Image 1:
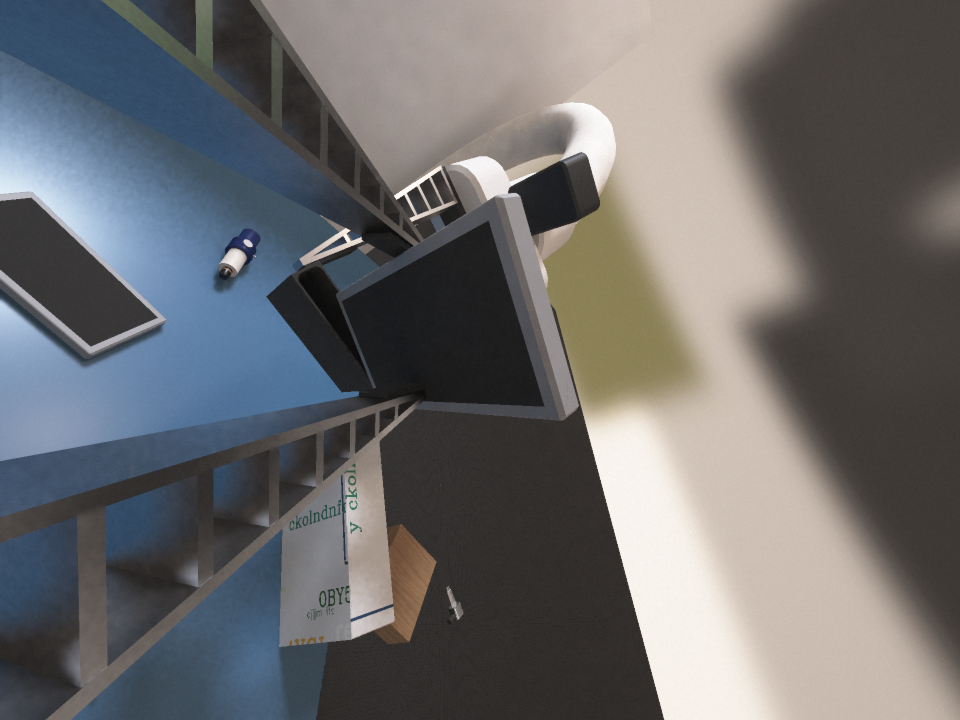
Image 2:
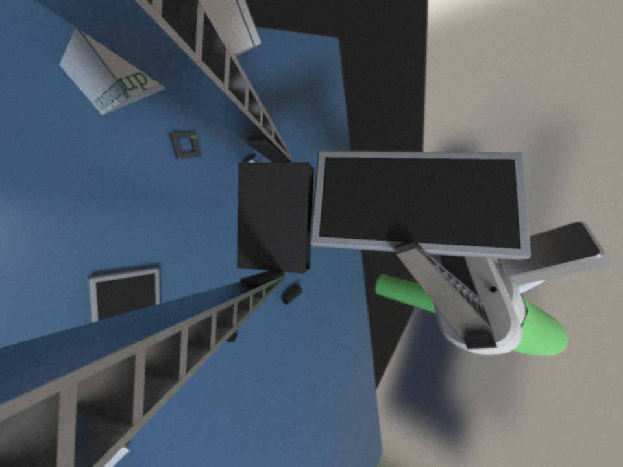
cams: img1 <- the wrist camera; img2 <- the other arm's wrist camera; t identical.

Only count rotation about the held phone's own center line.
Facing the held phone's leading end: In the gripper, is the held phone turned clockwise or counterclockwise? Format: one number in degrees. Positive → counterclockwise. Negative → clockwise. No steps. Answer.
-21
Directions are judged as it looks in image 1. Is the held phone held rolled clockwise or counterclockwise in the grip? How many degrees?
21 deg counterclockwise
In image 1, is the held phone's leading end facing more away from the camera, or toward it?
away
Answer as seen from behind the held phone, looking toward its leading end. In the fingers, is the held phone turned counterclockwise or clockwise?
counterclockwise
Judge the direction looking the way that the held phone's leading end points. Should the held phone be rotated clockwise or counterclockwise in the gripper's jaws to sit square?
clockwise
